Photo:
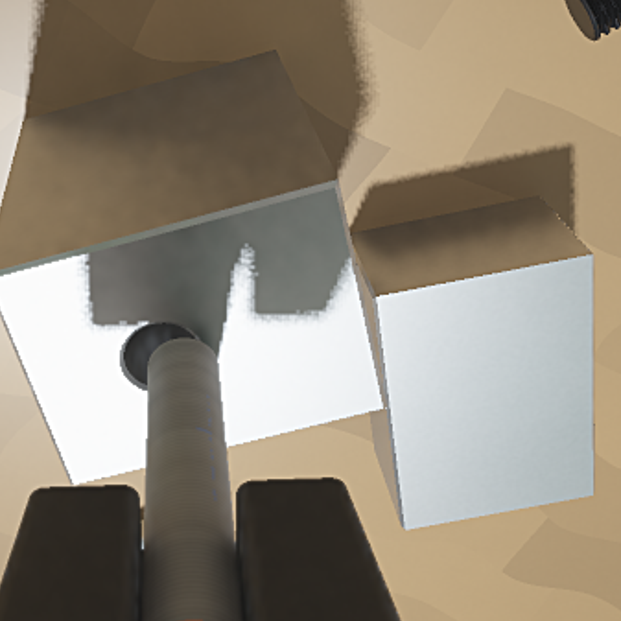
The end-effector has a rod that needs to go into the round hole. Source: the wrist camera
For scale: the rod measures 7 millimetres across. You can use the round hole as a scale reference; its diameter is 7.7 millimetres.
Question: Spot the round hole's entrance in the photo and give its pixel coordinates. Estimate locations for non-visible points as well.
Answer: (162, 358)
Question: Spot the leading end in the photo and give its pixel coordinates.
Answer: (183, 368)
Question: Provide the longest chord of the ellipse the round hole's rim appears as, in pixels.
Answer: 77
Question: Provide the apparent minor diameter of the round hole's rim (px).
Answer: 64
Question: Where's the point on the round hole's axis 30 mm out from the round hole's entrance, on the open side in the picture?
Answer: (176, 585)
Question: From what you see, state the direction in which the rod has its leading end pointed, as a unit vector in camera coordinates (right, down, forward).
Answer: [-0.02, -0.45, 0.89]
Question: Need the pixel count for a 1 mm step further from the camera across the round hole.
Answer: 8.5
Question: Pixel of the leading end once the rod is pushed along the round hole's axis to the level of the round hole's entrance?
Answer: (182, 360)
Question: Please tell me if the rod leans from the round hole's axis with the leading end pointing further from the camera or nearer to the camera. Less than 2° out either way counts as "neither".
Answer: neither
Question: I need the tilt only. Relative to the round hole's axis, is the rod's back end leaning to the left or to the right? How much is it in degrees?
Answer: 2° left
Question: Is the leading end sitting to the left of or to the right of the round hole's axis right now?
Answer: Right
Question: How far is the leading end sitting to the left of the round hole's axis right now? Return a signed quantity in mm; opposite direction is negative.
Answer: -2.0
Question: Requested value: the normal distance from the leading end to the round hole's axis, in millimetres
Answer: 2.1
